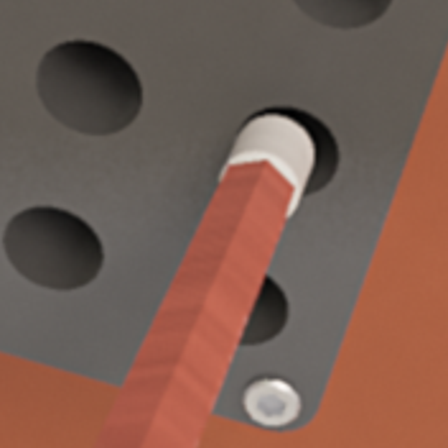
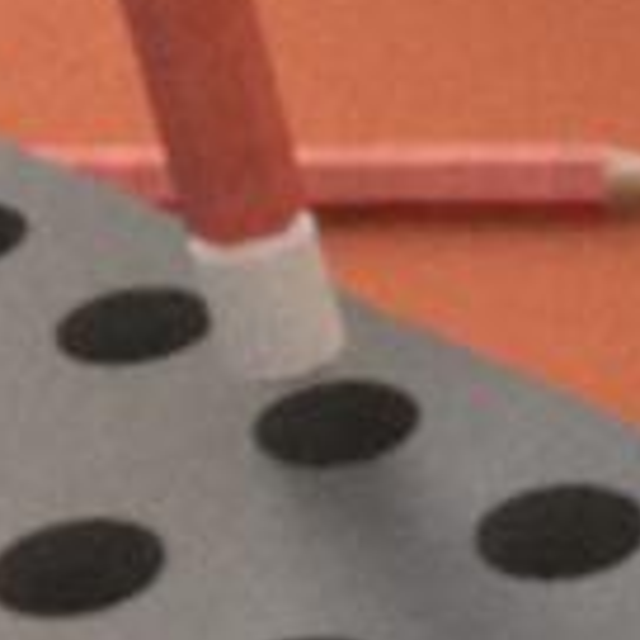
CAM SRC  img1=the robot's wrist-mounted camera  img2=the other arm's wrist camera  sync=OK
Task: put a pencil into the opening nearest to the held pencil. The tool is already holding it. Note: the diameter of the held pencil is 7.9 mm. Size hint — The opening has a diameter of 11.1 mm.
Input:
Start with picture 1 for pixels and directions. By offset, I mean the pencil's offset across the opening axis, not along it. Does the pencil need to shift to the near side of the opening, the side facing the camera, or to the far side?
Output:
far
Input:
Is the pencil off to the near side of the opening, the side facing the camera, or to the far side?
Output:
near
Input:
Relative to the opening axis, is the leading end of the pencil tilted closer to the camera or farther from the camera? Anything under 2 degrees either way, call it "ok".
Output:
Farther
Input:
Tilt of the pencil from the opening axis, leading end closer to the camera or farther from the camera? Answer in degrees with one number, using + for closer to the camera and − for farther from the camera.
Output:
-6
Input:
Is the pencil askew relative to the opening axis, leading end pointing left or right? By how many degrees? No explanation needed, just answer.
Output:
3 degrees right
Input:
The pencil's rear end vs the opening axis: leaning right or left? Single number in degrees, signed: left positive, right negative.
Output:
3
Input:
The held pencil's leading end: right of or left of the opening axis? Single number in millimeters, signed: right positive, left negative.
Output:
-1.1
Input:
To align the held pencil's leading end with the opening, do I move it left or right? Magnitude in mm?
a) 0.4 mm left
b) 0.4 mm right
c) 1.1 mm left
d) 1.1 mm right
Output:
d
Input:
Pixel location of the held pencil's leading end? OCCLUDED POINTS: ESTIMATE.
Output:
[276, 148]
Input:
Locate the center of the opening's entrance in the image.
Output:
[287, 152]
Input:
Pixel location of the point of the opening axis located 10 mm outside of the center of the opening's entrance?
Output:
[272, 203]
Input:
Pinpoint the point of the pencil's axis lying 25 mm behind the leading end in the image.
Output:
[227, 261]
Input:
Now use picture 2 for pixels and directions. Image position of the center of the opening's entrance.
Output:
[336, 423]
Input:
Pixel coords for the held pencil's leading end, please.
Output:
[288, 364]
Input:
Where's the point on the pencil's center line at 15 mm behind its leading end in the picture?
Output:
[231, 158]
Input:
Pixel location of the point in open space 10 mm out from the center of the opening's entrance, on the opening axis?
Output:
[316, 290]
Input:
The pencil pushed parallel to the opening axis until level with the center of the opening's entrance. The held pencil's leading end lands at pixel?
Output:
[297, 417]
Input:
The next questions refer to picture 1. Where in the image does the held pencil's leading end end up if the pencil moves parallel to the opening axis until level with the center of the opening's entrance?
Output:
[283, 128]
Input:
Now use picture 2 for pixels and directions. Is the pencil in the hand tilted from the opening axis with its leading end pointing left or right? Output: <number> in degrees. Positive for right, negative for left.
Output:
6
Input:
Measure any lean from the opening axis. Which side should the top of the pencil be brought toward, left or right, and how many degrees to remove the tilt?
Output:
Right, 6°
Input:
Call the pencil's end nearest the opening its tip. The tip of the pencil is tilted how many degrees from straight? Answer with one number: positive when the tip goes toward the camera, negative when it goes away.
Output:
+3°
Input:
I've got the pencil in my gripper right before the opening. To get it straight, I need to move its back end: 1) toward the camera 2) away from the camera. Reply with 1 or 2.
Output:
1
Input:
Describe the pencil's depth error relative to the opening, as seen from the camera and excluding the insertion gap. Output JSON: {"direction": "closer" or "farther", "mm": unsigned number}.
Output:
{"direction": "farther", "mm": 1.5}
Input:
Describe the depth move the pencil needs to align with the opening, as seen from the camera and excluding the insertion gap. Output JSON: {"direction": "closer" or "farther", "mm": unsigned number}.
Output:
{"direction": "closer", "mm": 1.5}
